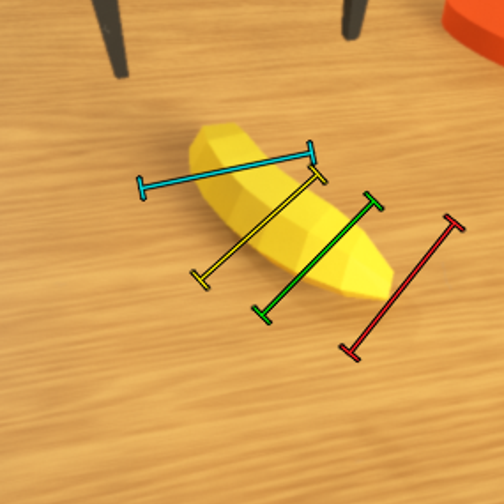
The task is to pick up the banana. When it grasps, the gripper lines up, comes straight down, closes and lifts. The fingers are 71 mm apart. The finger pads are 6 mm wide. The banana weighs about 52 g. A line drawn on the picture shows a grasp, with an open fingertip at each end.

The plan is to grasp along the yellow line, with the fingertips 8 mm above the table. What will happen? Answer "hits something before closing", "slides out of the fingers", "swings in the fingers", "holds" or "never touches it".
holds
